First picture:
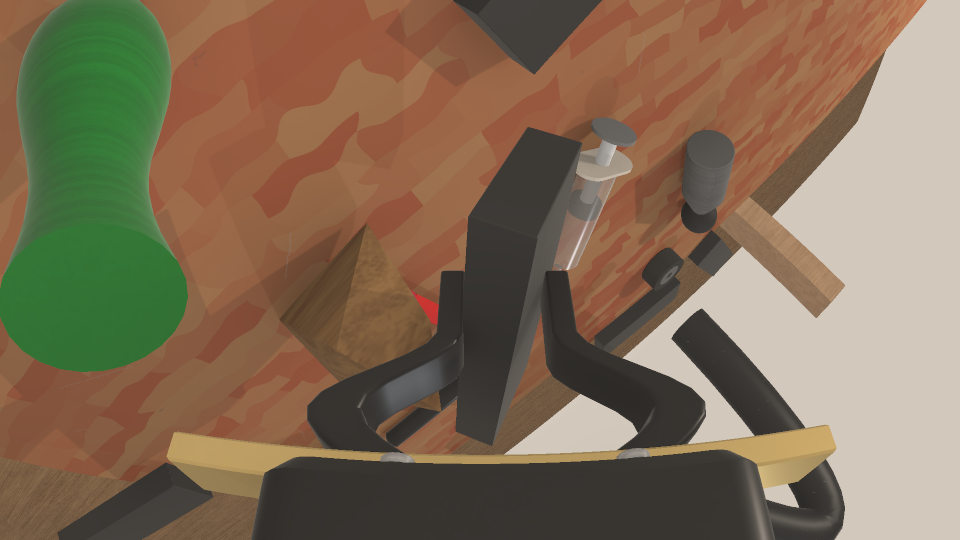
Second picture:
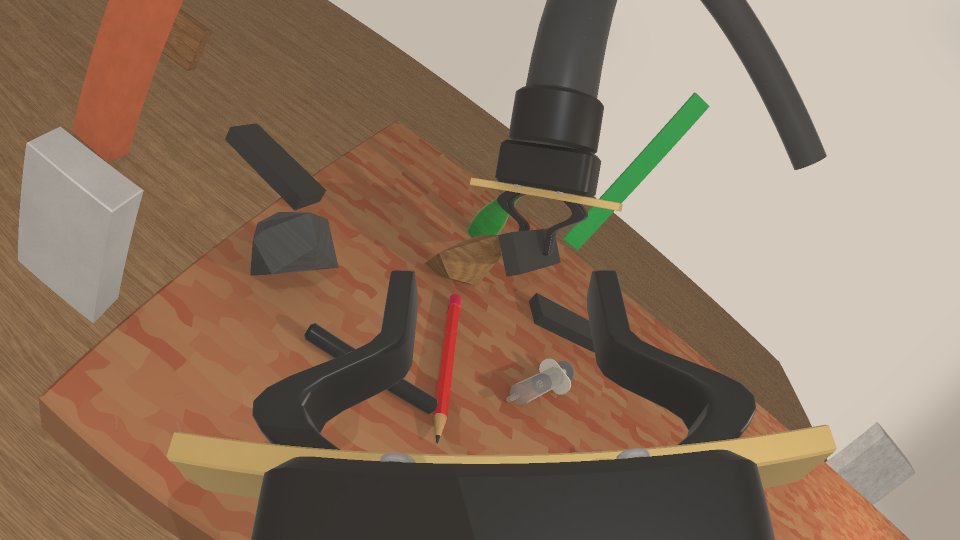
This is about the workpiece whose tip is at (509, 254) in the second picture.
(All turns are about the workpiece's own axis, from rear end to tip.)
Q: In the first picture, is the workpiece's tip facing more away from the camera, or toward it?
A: Away
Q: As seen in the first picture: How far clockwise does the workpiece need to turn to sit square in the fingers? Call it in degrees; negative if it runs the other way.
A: -22
